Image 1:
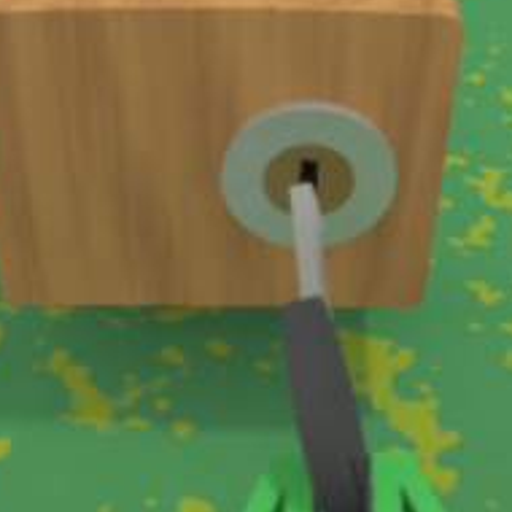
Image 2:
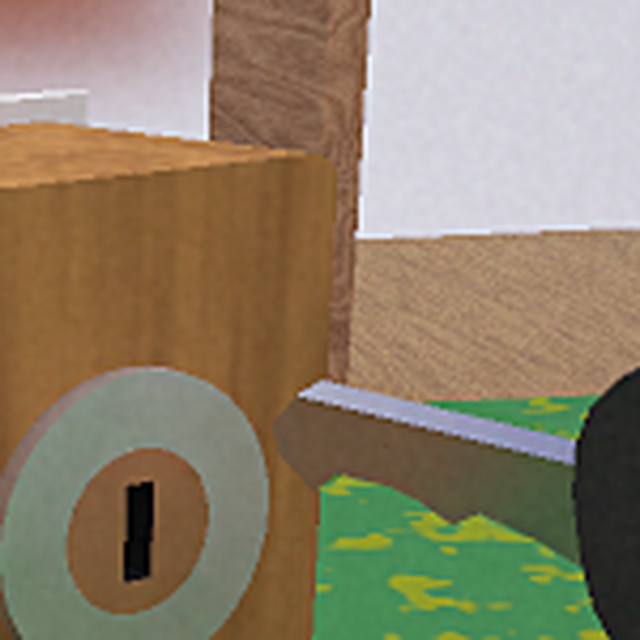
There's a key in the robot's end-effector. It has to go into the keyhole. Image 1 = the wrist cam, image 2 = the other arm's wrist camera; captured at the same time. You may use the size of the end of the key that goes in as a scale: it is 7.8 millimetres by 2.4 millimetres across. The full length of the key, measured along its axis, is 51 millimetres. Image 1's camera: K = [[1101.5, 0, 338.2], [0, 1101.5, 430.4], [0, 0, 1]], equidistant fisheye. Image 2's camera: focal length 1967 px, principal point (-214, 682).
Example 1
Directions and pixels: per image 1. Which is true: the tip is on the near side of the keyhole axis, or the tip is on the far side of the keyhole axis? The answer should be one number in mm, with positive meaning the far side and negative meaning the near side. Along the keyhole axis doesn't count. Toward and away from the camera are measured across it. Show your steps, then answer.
Image 1: tip at (305, 194), keyhole at (308, 181)
Image 2: tip at (288, 431), keyhole at (138, 532)
Let g be the gap along the axis, d the offset away from image 1's camera, and s the offset to the right in image 1
s ≈ -0.5 mm
In image 1 it looks 1.6 mm out along the axis: 0.6 g + 0.8 d = 1.6
In image 2 it looks -10.4 mm across the axis (down is positive): 0.86 d - 0.52 s = -10.4
Solving: g = 19.2 mm, d = -12.4 mm
Answer: -12.4

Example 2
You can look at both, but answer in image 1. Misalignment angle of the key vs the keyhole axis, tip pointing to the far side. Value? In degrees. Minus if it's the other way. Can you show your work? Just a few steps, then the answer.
If it were straight, the key would be seen about 38° from end-on
It's seen about 38° from end-on
Its tail end leans 38 - 38 = 0°
Answer: 0

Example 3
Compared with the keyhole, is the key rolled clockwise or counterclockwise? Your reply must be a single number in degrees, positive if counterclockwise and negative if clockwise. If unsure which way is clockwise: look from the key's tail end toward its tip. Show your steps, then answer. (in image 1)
Across its tip, its midline runs from (296, 196) to (314, 192)
Matched to the keyhole, that would run from (295, 194) to (314, 194)
So it's rolled about 17° counterclockwise
Answer: 17
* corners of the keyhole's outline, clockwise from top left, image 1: (300, 159), (319, 159), (316, 203), (298, 202)
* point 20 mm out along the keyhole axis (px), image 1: (311, 270)
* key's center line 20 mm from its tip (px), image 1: (317, 300)
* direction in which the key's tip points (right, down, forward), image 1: [-0.09, -0.77, 0.64]
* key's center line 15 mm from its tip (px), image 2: (453, 476)
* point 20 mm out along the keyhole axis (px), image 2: (302, 599)
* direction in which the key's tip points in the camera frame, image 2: [-0.49, -0.29, 0.82]
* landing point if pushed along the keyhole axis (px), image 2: (128, 382)
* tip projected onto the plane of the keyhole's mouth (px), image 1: (303, 112)
